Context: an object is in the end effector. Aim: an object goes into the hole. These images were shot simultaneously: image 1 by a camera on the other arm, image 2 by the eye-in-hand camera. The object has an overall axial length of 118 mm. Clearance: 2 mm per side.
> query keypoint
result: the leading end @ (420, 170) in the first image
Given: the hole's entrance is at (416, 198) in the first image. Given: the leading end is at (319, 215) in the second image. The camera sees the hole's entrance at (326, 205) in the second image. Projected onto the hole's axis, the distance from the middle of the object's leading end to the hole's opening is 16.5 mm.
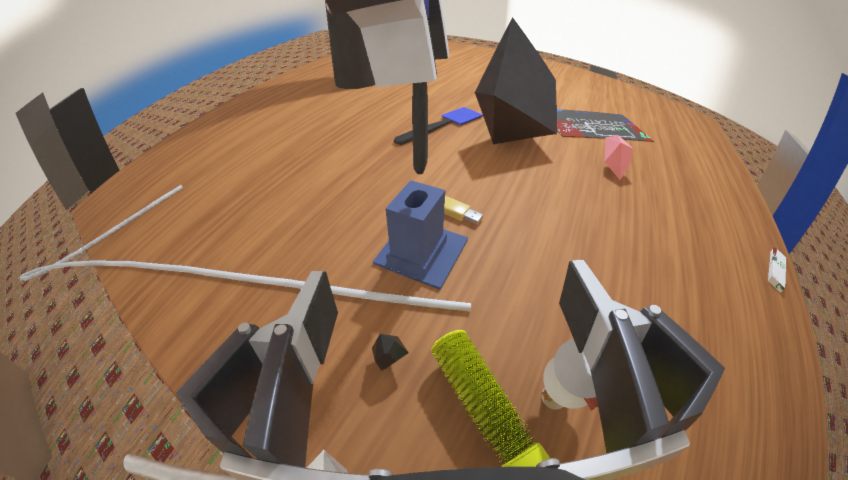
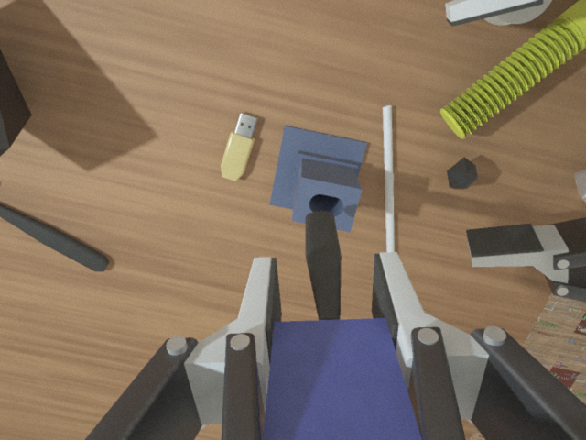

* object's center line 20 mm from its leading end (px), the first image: (420, 137)
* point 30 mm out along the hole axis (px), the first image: (415, 152)
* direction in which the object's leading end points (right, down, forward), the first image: [0.00, 0.70, 0.71]
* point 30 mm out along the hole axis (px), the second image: (330, 231)
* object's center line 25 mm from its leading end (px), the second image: (321, 239)
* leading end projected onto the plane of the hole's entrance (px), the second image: (318, 202)
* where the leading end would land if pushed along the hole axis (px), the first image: (420, 195)
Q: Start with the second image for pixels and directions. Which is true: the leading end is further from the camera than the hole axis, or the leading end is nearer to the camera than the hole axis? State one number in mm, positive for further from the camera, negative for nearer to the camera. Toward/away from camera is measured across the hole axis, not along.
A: -2
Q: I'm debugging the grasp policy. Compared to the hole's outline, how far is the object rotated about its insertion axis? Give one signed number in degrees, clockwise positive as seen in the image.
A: -14°
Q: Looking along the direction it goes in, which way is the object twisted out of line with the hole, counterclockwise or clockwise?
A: It's twisted 14° counterclockwise out of line.
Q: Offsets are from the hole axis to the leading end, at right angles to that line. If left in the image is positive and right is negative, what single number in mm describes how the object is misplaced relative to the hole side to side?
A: +4 mm
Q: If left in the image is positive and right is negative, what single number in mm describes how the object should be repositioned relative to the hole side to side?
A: -4 mm
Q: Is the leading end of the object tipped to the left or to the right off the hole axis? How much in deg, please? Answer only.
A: 0 degrees
